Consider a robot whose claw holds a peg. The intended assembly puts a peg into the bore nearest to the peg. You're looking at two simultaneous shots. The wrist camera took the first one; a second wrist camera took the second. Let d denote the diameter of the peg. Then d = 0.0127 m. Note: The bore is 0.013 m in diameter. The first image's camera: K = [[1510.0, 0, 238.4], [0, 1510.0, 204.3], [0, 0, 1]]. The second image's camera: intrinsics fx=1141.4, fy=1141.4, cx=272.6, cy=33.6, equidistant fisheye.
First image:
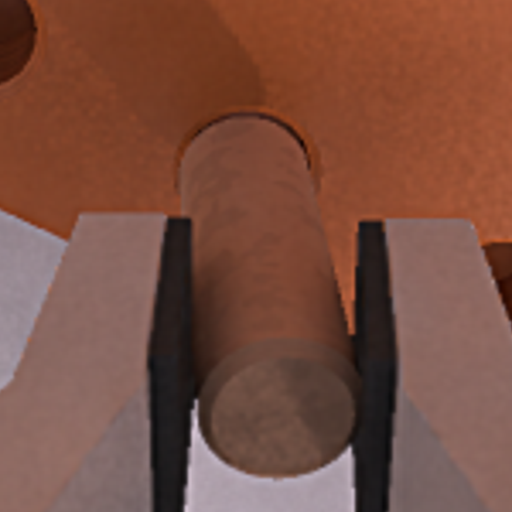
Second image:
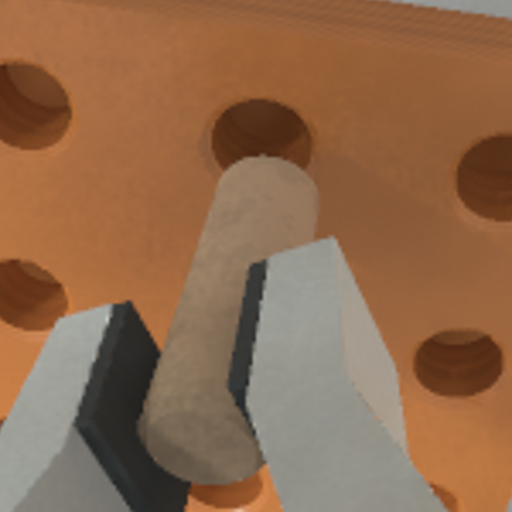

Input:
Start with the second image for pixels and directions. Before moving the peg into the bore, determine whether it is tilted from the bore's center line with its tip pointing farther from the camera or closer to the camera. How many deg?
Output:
closer, 3.8°
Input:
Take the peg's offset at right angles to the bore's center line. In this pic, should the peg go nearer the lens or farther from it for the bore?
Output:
Nearer
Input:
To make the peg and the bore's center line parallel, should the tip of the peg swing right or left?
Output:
left
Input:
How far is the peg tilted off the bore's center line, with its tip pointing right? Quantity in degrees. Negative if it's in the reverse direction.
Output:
1.7
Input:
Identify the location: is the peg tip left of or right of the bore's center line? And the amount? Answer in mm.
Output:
right, 2.3 mm
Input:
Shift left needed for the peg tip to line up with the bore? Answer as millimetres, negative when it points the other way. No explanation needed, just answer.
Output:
2.3
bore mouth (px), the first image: (247, 173)
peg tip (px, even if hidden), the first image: (243, 171)
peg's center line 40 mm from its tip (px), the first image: (280, 402)
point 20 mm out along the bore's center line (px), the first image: (249, 275)
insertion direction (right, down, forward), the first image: [-0.01, -0.49, 0.87]
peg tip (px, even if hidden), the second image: (269, 194)
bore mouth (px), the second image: (260, 149)
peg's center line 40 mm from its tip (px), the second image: (205, 433)
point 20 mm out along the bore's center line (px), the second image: (239, 238)
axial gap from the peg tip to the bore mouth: 6.0 mm
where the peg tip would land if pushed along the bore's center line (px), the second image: (274, 169)
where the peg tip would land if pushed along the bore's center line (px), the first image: (242, 144)
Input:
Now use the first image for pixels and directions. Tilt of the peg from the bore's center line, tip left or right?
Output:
left
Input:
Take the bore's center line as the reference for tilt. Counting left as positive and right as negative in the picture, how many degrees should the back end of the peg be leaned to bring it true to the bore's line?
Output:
3.6°
